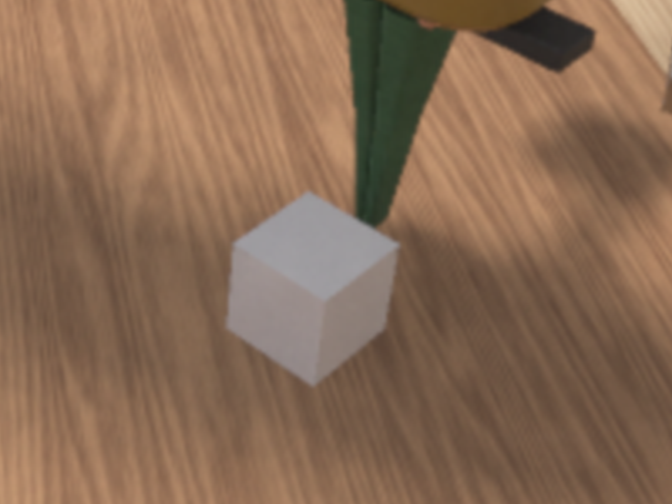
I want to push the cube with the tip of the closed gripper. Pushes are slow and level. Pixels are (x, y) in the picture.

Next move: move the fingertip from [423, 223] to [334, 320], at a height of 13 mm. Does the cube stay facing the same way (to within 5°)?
No.
